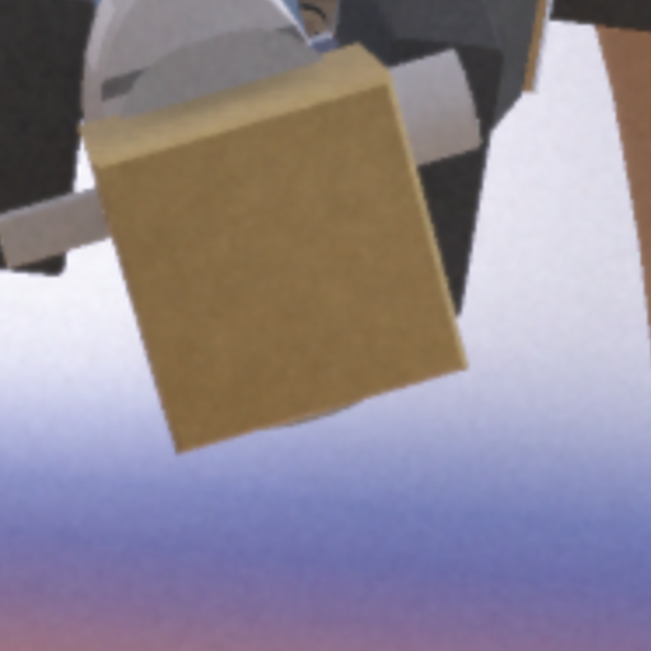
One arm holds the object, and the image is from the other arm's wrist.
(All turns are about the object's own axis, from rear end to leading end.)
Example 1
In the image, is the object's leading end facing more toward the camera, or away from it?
Toward
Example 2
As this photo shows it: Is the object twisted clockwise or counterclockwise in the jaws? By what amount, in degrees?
Counterclockwise, 23 degrees
